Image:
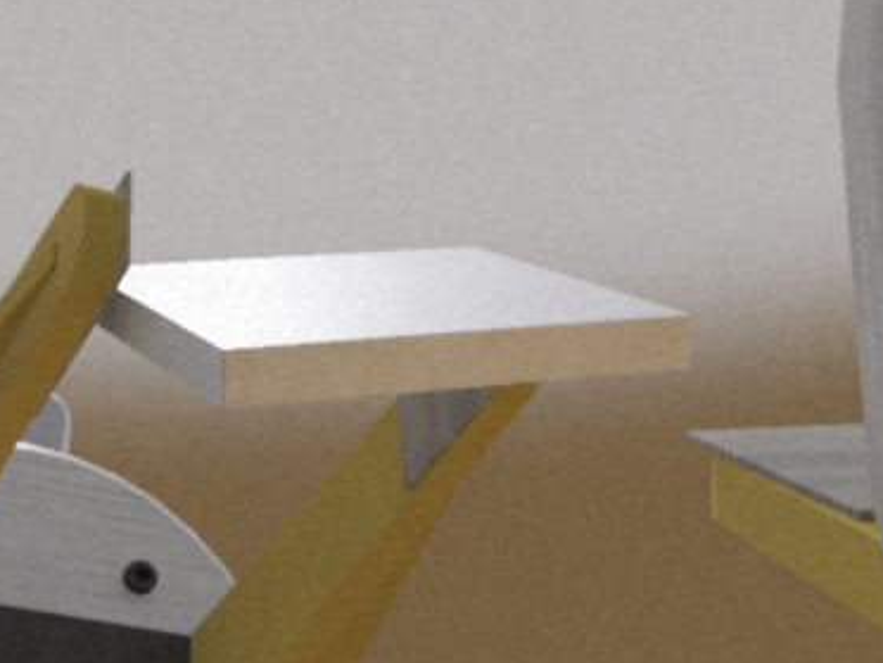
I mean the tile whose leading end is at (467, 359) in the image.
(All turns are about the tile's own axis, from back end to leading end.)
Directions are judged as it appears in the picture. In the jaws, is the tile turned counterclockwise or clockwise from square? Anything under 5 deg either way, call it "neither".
Counterclockwise
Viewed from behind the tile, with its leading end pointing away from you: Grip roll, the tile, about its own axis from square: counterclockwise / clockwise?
Clockwise
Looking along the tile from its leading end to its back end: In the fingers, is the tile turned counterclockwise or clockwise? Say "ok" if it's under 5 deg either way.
Counterclockwise
